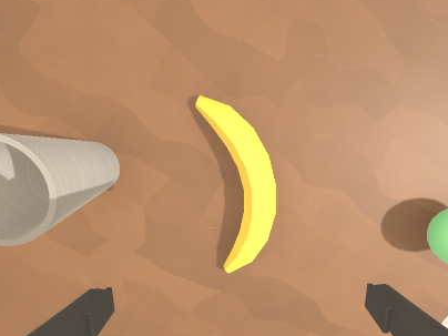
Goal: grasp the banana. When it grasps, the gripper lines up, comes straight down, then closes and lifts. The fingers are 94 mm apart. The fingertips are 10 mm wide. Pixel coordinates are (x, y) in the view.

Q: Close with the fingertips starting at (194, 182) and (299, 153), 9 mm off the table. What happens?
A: It's held firmly, and lifts cleanly.
